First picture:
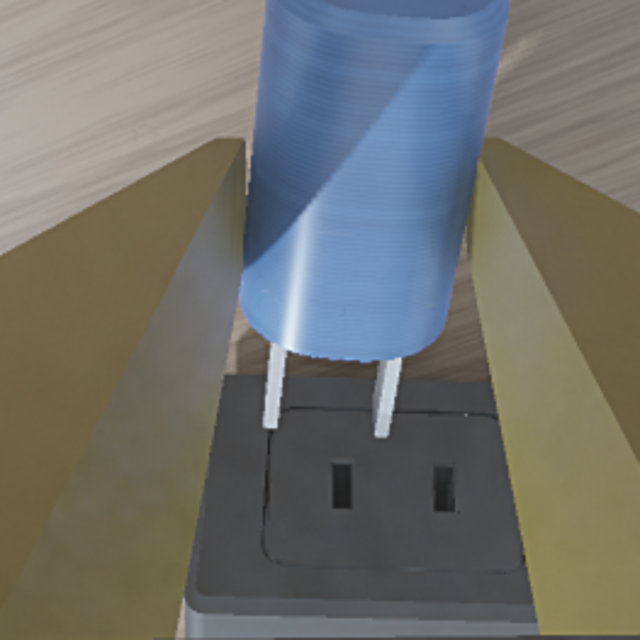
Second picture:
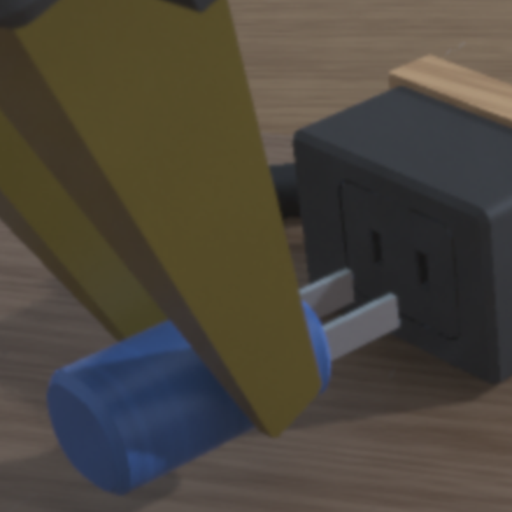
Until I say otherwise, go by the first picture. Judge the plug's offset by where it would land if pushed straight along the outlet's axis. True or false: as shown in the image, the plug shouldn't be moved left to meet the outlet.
True

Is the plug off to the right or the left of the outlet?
It's off to the left.

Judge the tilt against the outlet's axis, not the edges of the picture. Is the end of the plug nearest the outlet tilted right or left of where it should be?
left

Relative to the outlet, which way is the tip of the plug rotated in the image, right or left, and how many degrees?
Left, 4 degrees

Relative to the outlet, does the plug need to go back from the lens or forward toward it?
Back from the lens, 2.5 mm.
